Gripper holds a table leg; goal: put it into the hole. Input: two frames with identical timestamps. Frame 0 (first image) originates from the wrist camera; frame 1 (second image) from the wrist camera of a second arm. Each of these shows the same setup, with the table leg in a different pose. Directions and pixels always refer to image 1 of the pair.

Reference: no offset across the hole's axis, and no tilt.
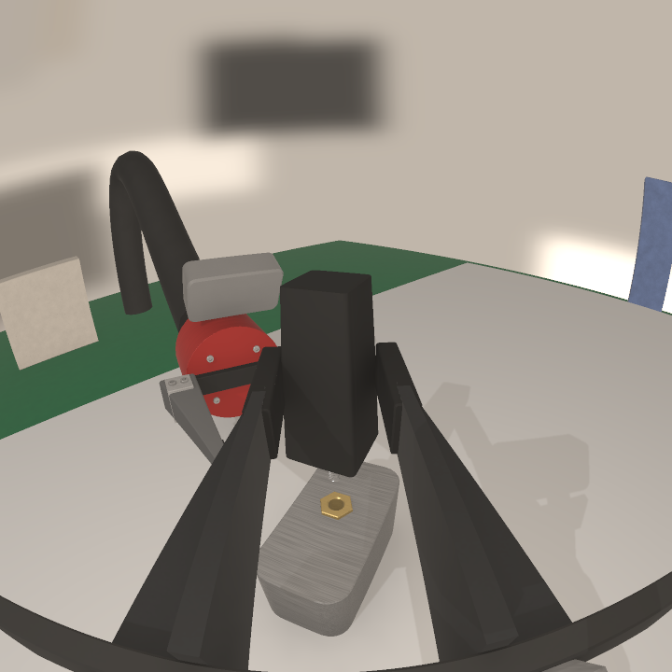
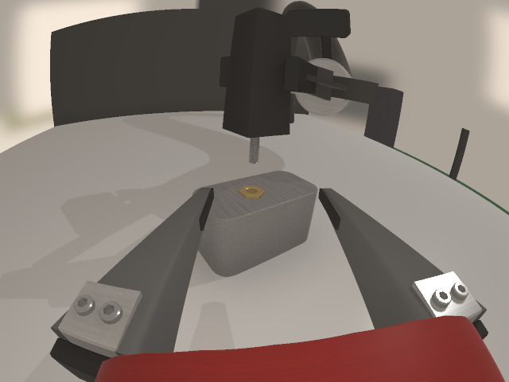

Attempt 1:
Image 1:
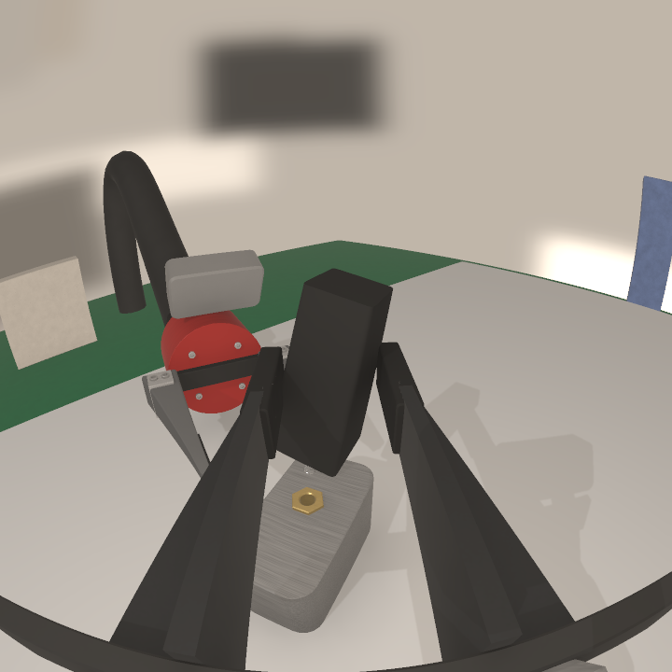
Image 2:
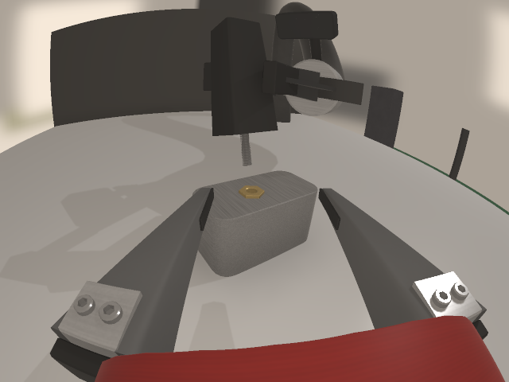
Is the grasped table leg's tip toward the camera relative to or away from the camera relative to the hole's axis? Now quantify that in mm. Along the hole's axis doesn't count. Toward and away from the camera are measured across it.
Away, 3 mm

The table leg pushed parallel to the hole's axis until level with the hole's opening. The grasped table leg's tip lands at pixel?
(312, 494)

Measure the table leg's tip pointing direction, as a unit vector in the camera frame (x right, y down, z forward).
[-0.19, 0.86, 0.47]

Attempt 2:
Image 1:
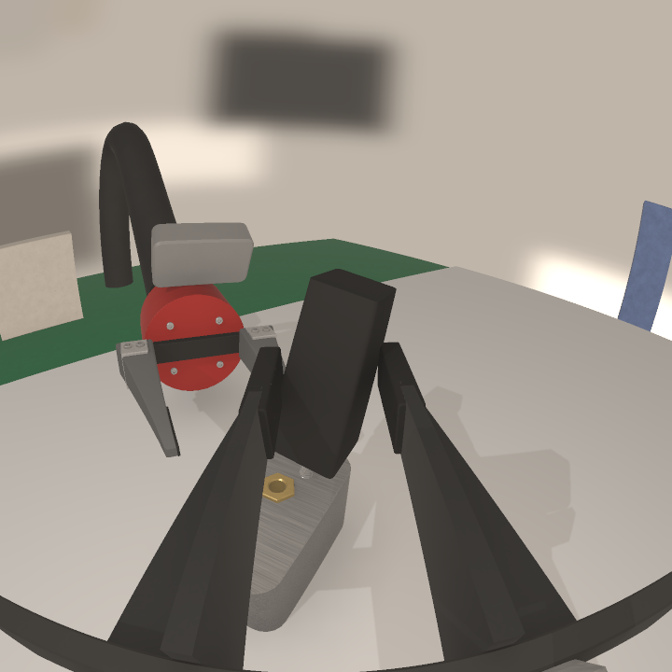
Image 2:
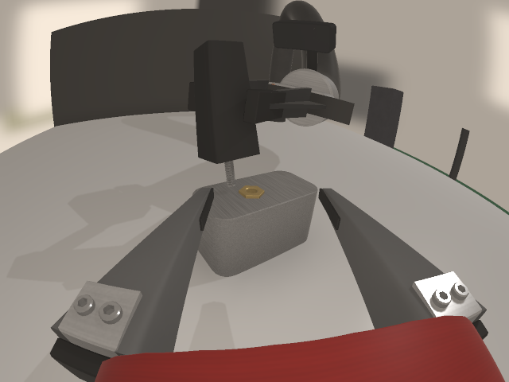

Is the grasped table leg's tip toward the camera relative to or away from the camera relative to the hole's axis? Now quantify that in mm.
Away, 5 mm

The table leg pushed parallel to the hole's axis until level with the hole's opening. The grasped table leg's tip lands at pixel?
(305, 477)

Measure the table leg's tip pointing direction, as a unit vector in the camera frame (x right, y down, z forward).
[-0.22, 0.89, 0.41]

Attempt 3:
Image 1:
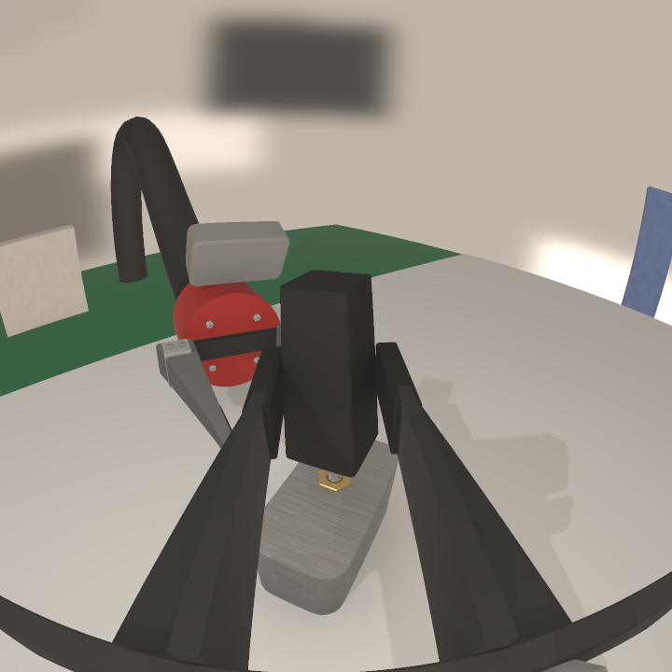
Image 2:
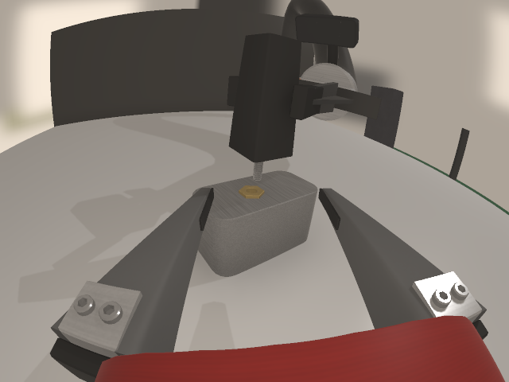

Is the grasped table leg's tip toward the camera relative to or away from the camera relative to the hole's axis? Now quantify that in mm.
Toward, 6 mm

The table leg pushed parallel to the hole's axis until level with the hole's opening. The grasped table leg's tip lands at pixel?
(334, 485)

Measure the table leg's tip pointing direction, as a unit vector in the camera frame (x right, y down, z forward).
[0.03, 0.91, 0.41]

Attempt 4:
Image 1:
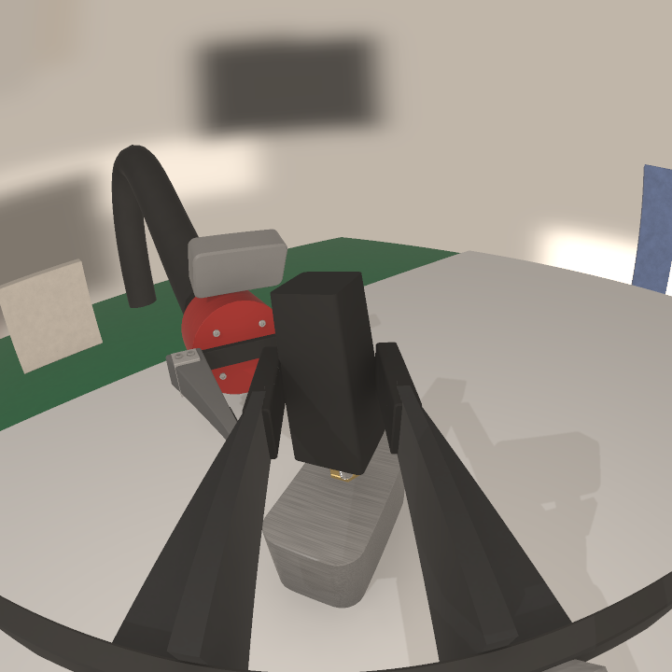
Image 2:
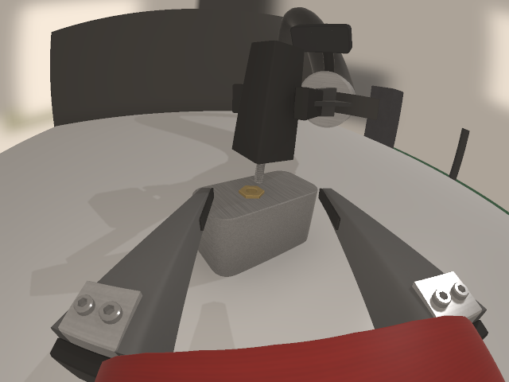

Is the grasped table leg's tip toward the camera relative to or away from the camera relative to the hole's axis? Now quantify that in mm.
Toward, 9 mm

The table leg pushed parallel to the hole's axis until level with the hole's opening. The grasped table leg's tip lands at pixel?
(346, 479)

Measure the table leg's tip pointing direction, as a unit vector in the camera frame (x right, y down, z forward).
[0.12, 0.90, 0.43]
